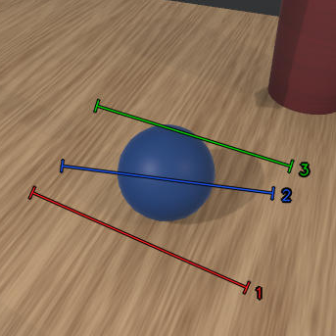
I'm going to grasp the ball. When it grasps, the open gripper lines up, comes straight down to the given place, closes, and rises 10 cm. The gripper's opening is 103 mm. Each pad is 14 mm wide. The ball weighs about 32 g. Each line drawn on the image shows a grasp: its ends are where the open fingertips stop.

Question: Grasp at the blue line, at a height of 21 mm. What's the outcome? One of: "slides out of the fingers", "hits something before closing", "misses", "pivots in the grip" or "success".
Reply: success
